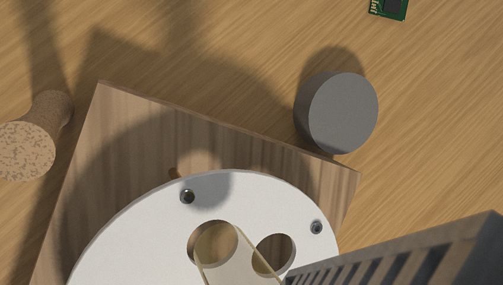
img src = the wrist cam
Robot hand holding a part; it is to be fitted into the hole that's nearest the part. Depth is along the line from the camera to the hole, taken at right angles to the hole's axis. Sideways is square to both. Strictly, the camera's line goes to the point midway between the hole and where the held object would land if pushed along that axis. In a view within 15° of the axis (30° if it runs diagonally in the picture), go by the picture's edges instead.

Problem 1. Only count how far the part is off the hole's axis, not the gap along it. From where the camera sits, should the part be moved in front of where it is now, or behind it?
behind
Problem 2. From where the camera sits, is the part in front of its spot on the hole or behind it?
in front
